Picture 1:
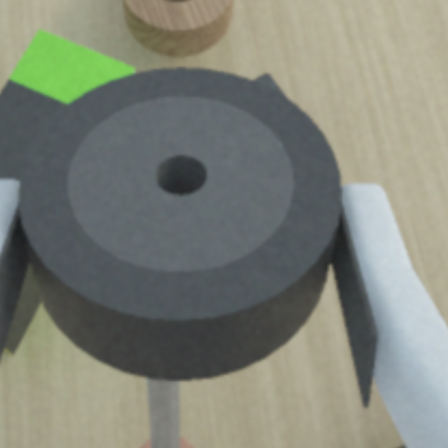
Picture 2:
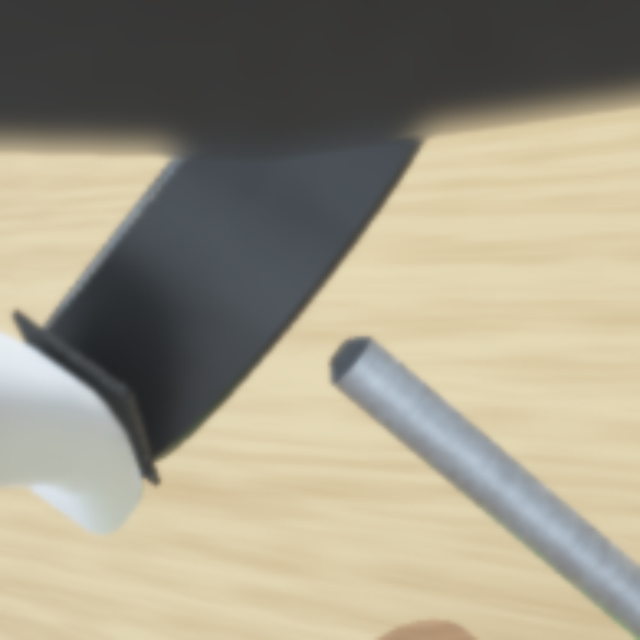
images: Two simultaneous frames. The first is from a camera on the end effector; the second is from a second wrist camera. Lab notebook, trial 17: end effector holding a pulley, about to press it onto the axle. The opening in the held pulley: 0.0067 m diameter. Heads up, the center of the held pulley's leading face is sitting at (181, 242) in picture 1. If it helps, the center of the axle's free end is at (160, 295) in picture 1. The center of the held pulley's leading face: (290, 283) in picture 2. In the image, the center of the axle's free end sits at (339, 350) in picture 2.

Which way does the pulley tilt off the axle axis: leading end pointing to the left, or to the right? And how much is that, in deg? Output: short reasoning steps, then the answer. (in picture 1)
Leading end at (181, 242)
10 mm back along its center line: (181, 196)
If it were straight, that would be at (181, 199)
The difference has a component of 0.2 px to the left
At about 7.62 px/mm, that's 0.2 / 7.62 = 0.0 mm
Its back end leans asin(0.0 / 10) = 0° that way
So: 0°
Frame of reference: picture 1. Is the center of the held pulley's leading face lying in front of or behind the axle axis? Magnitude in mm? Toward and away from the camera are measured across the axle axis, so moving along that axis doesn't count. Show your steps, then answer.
Picture 1: leading end at (181, 242), axle at (160, 295)
Picture 2: leading end at (290, 283), axle at (339, 350)
Let g be the gap along the axis, d the offset away from picture 1's camera, and s the offset to the right in picture 1
s ≈ 3.2 mm
In picture 1 it looks 6.8 mm out along the axis: 0.5 g + 0.86 d - 0.02 s = 6.8
In picture 2 it looks 7.1 mm out along the axis: 0.98 g + 0.18 d + 0.06 s = 7.1
Solving: g = 6.3 mm, d = 4.3 mm
So: Behind, 4.3 mm
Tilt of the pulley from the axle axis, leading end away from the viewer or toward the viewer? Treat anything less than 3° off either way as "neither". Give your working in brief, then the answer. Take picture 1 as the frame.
Leading end at (181, 242)
10 mm back along its center line: (181, 196)
If it were straight, that would be at (181, 199)
The difference has a component of 2.5 px away from the viewer
At about 6.24 px/mm, that's 2.5 / 6.24 = 0.4 mm
Its back end leans asin(0.4 / 10) = 2° that way, so its leading end points toward the viewer
So: neither
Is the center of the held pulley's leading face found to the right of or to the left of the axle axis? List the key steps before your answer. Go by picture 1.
Leading end at (181, 242), axle at (160, 295)
Gap along the axis ≈ 6.2 mm
Pushed straight on, it lands at (181, 266)
Its miss has a component of 22.2 px to the right
Scale that way ≈ 7.03 px/mm
Offset = 22.2 / 7.03 = 3.2 mm
So: Right
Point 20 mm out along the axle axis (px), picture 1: (157, 210)
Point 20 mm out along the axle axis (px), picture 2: (158, 198)
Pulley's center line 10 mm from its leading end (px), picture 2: (201, 209)
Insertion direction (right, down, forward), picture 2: [0.75, 0.61, 0.25]
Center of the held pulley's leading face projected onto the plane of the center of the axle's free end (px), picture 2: (343, 328)
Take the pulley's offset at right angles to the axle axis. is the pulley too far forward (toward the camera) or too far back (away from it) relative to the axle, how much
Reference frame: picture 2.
too far back, 5.1 mm
